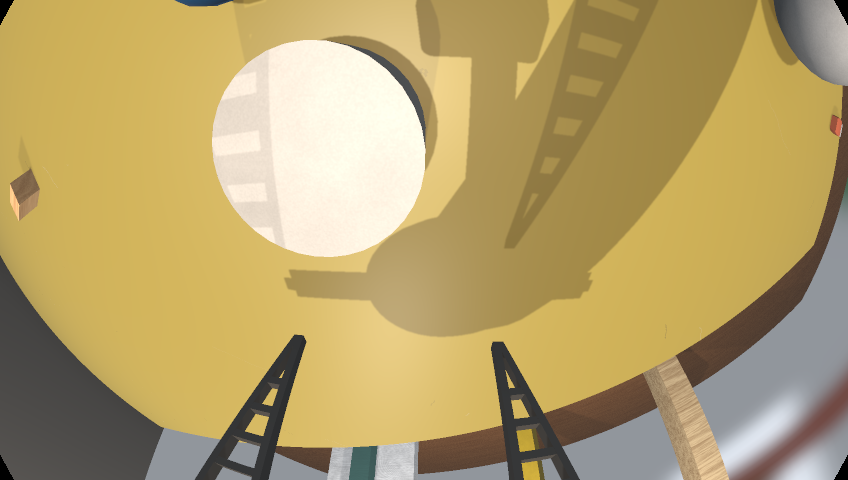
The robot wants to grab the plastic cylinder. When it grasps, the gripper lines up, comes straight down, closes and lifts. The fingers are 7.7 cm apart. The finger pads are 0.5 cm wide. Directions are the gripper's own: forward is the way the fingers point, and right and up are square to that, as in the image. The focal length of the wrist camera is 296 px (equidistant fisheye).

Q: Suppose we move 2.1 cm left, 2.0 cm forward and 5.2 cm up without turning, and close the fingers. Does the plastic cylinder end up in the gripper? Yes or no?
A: No

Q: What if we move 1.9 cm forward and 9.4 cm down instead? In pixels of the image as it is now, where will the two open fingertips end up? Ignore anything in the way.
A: [351, 396] and [462, 399]

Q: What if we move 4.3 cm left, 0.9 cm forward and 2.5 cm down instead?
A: [250, 344] and [390, 359]
